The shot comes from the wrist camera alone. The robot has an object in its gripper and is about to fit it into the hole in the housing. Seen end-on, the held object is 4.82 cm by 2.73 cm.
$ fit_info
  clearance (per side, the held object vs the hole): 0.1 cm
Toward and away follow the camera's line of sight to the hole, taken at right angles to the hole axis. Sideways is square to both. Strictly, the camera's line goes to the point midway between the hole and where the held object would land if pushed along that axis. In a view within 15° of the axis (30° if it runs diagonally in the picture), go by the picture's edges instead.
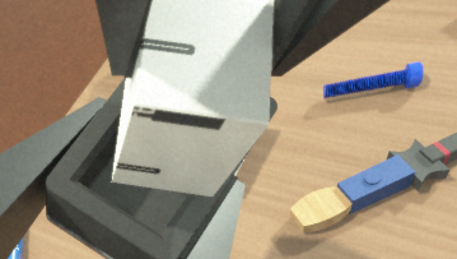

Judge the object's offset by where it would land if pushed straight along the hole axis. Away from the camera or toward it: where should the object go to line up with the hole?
Toward it
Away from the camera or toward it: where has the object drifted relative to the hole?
Away from it
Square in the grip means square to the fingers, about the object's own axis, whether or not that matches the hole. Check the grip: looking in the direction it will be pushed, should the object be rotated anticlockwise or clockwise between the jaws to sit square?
It should be rotated anticlockwise between the jaws.
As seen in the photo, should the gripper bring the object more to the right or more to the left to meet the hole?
It should bring it more to the right.
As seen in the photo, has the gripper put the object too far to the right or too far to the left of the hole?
It has put it too far to the left.
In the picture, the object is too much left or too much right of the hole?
Too much left
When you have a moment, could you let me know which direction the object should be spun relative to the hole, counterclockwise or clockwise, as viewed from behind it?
Clockwise
